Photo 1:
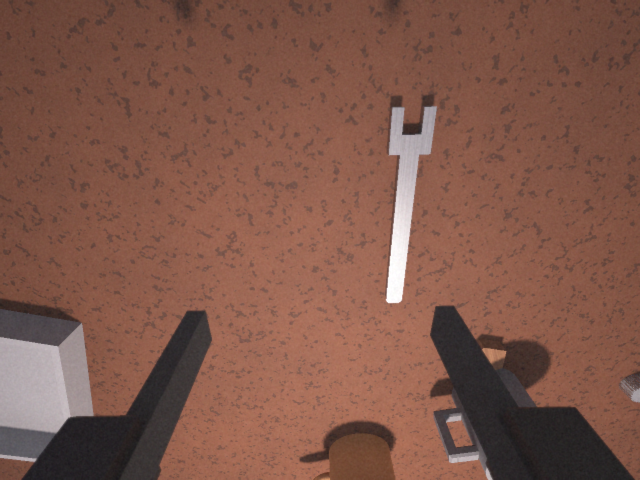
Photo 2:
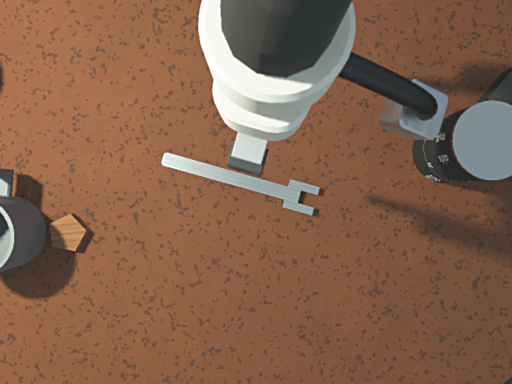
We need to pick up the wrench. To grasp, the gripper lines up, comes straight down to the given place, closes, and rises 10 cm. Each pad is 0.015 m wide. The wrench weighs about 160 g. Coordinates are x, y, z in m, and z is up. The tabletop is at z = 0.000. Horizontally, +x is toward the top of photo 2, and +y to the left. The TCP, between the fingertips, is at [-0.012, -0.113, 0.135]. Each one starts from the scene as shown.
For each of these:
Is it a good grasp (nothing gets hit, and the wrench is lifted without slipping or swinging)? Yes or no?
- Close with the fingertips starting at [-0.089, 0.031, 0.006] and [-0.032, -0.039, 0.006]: No
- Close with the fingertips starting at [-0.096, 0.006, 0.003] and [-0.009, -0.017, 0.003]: Yes
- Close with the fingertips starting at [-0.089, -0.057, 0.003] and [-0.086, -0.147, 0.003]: No
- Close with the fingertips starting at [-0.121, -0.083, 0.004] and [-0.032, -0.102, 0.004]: Yes
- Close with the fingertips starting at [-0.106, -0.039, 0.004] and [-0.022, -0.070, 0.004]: Yes
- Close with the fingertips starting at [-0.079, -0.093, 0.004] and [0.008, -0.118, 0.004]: No
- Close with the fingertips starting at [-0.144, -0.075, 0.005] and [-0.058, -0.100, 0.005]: Yes
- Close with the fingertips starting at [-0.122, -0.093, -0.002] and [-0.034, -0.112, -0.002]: No
